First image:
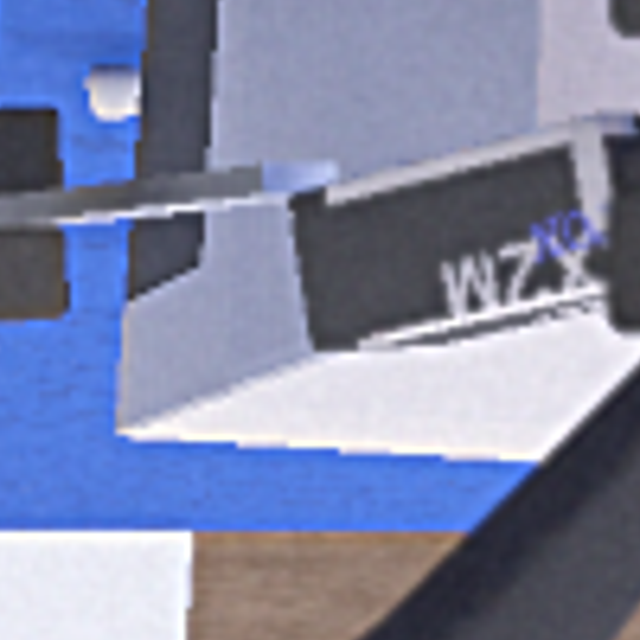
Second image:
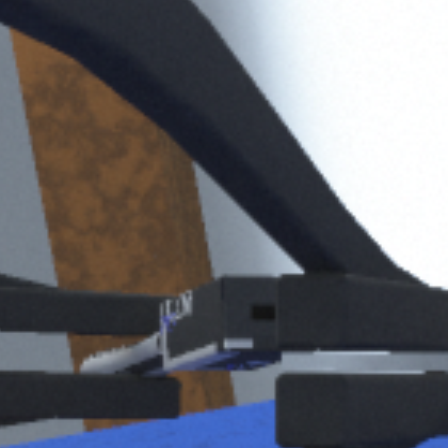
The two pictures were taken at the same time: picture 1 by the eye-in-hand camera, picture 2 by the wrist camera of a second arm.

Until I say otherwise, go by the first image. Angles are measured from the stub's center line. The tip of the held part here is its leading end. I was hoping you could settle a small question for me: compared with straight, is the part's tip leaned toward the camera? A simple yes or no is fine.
Yes
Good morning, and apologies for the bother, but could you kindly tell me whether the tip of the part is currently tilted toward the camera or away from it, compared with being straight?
Toward
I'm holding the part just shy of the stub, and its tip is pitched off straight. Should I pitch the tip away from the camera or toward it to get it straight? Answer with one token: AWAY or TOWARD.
AWAY
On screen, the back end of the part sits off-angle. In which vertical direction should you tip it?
Down
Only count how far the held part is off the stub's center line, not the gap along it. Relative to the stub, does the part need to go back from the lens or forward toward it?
Back from the lens, 0.8 mm.
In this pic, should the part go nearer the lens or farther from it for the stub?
Farther
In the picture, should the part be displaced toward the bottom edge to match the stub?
No
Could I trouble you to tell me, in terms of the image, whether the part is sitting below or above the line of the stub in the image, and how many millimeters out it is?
Below, 6.5 mm
